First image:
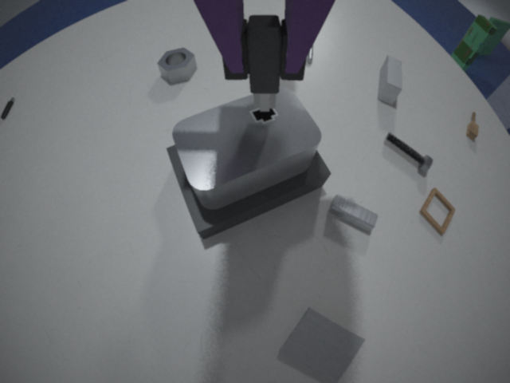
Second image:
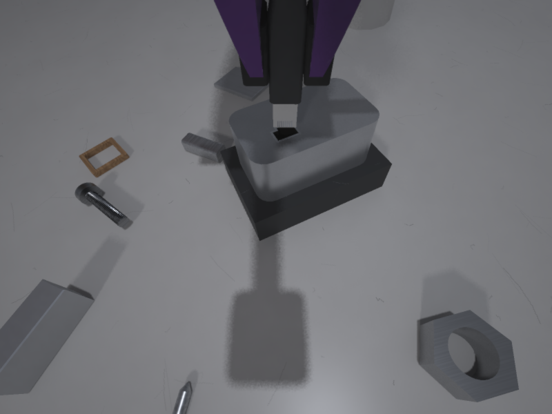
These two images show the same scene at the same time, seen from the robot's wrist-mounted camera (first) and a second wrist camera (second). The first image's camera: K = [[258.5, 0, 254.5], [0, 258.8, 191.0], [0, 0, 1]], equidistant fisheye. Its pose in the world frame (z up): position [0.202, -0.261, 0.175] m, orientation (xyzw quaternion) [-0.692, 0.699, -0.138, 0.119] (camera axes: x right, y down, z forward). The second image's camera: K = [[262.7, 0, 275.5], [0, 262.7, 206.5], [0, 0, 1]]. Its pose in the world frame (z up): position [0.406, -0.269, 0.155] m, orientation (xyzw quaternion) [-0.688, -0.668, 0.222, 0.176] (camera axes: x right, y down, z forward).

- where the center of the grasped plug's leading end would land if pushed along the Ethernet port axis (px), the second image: (285, 134)
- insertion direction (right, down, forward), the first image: [-0.02, 0.36, 0.93]
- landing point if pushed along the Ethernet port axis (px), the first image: (264, 111)
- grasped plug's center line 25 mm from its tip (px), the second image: (285, 76)
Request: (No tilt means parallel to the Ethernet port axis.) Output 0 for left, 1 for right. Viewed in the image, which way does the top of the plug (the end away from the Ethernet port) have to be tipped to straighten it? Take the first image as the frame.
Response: 1
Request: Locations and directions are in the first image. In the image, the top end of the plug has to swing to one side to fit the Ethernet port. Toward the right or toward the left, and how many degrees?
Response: Toward the right, 3°
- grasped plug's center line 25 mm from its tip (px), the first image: (264, 72)
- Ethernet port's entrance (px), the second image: (285, 132)
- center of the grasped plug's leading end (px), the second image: (284, 123)
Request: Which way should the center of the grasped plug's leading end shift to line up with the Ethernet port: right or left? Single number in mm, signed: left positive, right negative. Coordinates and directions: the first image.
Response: 0.1
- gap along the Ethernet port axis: 7.2 mm
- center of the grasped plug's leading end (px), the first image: (264, 103)
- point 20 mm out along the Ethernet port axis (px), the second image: (283, 100)
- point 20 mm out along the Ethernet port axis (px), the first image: (266, 89)
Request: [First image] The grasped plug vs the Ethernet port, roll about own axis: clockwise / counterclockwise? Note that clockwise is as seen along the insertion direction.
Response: clockwise
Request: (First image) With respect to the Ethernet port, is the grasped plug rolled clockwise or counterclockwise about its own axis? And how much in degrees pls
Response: 27° clockwise
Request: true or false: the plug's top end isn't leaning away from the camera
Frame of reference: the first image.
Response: true
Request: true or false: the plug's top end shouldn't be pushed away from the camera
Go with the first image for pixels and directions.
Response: false
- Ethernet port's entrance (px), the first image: (263, 113)
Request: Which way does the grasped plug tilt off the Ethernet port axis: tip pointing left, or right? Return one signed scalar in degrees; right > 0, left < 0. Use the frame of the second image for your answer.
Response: -4
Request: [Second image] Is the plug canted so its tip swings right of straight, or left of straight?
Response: Left
